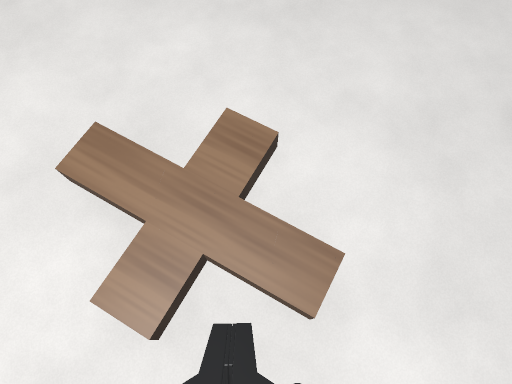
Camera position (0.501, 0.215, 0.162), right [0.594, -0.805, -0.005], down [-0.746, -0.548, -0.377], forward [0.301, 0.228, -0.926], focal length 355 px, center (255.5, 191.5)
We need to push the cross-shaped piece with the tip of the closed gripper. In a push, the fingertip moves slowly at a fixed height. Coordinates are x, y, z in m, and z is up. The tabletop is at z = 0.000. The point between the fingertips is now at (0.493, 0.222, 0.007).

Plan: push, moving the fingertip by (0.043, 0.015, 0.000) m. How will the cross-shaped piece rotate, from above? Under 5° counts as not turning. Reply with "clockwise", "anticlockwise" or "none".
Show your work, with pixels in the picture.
The push goes from (233, 344) to (265, 238).
In the picture, it goes mostly up.
The center of mass is at (195, 214).
The push's line passes right of the center of mass.
Pushing up, right of the center of mass, turns it counterclockwise.
Answer: anticlockwise

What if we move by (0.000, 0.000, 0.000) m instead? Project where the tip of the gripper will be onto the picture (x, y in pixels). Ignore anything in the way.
(232, 344)

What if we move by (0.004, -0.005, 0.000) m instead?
(248, 342)

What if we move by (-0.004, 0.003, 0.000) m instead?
(222, 349)

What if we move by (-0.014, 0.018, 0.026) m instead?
(159, 345)
